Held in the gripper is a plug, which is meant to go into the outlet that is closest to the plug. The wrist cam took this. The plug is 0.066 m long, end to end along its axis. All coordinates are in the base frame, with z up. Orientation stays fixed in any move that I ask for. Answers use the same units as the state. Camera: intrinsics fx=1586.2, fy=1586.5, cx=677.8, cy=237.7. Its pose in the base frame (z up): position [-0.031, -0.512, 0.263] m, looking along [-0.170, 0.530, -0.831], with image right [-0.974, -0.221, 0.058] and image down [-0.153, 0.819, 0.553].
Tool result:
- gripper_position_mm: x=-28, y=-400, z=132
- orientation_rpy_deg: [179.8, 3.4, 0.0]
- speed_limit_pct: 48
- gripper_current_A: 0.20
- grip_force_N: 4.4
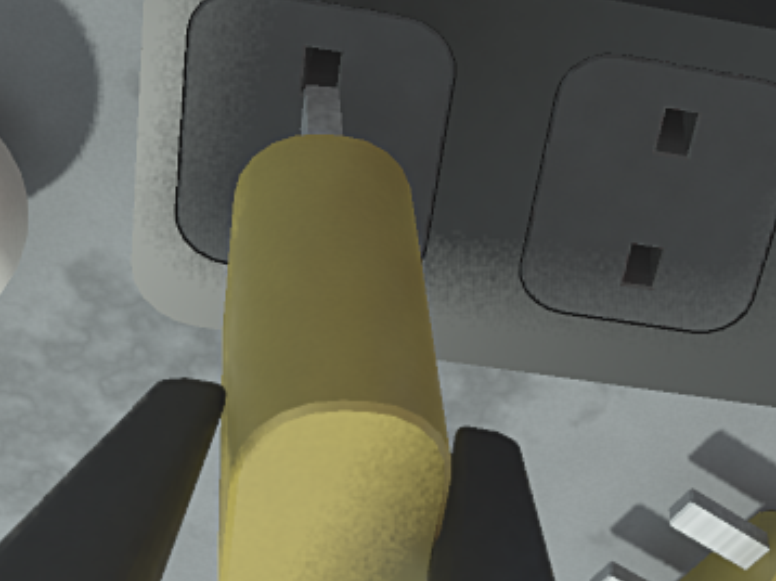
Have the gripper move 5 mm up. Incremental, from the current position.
x=0, y=0, z=5
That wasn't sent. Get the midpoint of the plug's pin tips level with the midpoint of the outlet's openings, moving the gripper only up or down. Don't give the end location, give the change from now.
x=0, y=0, z=-8
